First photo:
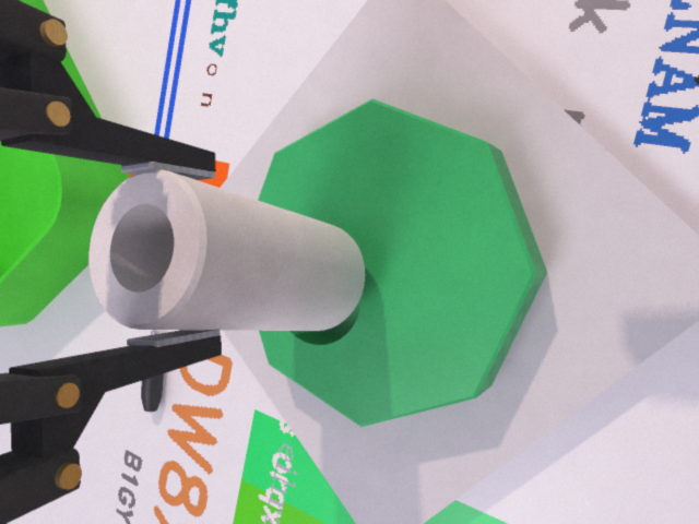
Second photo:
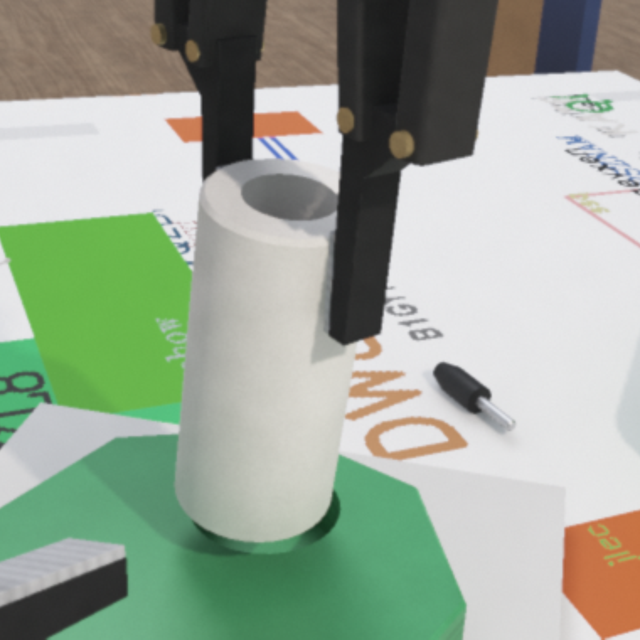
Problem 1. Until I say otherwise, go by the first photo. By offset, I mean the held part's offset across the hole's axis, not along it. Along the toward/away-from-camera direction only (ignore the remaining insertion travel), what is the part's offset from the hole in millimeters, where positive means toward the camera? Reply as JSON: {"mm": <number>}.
{"mm": 9.1}
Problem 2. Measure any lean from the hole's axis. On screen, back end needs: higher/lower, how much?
Lower, 7°
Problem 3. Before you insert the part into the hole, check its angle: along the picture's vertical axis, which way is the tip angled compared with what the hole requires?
Down
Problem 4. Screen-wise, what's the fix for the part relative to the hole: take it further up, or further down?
Take it further down on the screen.
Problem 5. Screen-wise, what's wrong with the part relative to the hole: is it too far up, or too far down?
It's too far up on the screen.
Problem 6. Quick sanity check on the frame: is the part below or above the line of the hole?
Above
